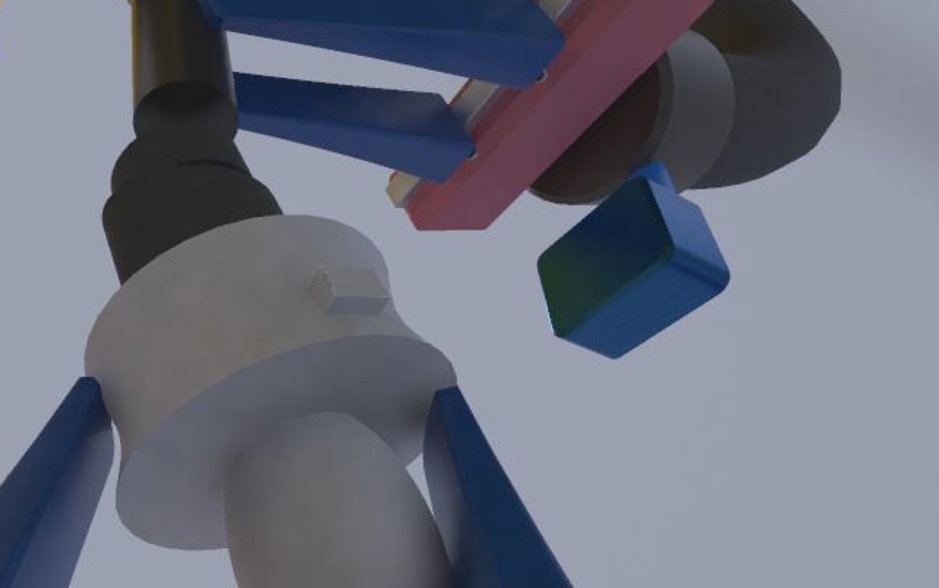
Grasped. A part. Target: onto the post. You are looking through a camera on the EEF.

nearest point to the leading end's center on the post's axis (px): (190, 177)
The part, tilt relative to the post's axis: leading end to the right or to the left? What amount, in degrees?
left, 13°
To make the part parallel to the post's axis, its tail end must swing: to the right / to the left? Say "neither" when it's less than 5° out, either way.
left
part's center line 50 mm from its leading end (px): (257, 365)
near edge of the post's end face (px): (183, 80)
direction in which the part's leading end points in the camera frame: [-0.35, -0.70, 0.62]
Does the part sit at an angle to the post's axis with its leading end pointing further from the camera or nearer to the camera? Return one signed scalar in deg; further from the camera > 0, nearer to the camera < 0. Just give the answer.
5
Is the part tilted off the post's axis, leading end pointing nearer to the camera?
no
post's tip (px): (186, 124)
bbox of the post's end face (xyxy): [133, 80, 239, 163]
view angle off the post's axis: 40°
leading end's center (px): (177, 176)
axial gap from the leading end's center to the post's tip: 16 mm
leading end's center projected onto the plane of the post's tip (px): (174, 123)
